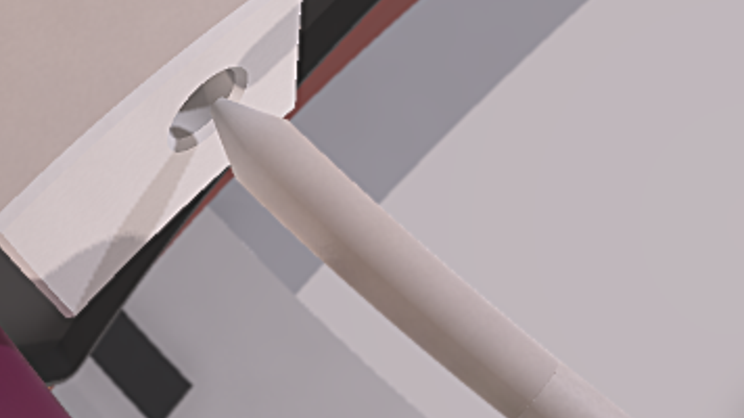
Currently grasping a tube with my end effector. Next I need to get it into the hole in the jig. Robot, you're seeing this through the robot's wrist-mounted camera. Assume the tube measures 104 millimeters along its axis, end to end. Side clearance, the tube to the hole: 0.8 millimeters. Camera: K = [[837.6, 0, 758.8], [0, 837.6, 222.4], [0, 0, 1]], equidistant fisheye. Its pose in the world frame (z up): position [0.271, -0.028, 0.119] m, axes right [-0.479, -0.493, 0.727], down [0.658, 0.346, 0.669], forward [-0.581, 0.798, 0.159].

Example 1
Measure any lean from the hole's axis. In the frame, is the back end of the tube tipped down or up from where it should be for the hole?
up

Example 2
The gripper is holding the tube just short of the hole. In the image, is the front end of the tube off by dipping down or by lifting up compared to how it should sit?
down

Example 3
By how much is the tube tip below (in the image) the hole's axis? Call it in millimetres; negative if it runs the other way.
-1.2

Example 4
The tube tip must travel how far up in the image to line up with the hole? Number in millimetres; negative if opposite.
-1.2

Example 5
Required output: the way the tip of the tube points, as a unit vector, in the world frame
[0.04, -0.02, -1.00]

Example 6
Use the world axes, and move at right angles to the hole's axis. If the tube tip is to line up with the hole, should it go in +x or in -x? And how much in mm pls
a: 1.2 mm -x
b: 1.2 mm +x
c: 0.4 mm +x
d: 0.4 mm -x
b

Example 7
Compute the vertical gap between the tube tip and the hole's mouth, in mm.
0.2 mm

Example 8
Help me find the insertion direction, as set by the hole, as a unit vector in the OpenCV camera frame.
[-0.73, -0.67, -0.16]

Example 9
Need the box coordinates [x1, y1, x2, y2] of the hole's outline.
[174, 73, 241, 144]

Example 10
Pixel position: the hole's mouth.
(208, 109)

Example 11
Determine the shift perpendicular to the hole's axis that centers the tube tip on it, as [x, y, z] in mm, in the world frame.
[1.2, -0.1, 0.0]

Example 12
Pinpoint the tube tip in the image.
(216, 104)

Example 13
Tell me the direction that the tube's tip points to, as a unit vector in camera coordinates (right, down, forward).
[-0.73, -0.65, -0.20]

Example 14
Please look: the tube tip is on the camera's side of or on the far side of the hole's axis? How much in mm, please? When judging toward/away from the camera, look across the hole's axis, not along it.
Far side, 0.4 mm
